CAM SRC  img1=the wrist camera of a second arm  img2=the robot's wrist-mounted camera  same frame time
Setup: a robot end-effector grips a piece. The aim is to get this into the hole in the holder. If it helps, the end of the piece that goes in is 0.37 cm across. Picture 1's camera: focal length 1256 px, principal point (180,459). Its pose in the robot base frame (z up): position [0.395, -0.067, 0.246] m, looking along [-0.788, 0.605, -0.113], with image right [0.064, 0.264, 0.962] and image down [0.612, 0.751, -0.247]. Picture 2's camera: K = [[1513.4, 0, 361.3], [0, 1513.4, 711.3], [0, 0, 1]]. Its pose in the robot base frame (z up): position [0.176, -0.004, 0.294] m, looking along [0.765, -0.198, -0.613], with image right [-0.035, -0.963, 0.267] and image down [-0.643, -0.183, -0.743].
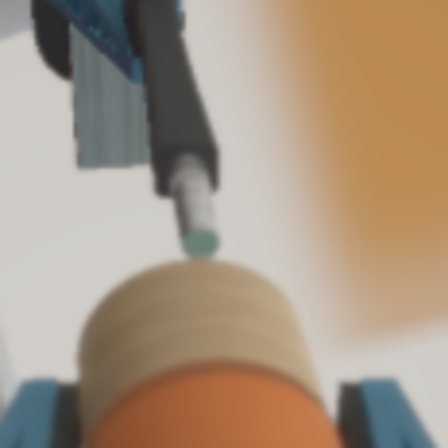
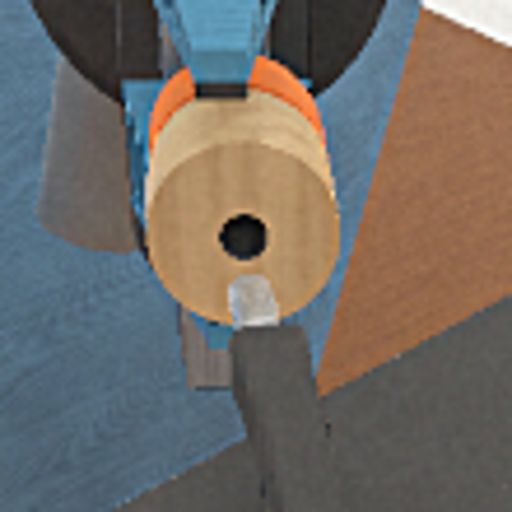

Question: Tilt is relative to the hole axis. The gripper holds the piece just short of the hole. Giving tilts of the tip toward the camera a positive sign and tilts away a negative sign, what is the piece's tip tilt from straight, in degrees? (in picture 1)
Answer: -5°
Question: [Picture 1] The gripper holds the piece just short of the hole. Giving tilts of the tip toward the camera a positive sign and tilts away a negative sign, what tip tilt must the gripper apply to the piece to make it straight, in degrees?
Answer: +5°
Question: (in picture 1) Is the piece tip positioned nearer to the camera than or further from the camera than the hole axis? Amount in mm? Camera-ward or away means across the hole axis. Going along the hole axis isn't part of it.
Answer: 0.5 mm further
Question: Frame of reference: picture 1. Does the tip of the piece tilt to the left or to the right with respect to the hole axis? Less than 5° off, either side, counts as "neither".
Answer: neither
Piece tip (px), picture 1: (201,244)
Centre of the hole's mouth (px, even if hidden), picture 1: (190,355)
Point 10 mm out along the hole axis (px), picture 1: (176,286)
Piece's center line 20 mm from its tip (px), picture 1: (177,124)
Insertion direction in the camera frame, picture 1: [0.11, 0.66, -0.75]
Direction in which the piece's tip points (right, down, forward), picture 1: [0.11, 0.72, -0.69]
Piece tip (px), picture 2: (249,293)
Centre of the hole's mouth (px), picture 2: (244,237)
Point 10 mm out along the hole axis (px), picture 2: (248,288)
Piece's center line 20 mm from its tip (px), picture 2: (284,419)
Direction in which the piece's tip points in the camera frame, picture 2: [-0.18, -0.67, 0.72]
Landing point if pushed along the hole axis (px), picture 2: (242,208)
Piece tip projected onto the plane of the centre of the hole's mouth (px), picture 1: (226,353)
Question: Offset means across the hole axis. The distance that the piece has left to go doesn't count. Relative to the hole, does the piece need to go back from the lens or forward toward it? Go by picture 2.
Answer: Back from the lens, 2.8 mm.
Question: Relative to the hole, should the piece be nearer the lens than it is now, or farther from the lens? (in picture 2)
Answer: Farther
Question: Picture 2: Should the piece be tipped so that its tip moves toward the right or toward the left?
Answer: Its tip should move toward the right.
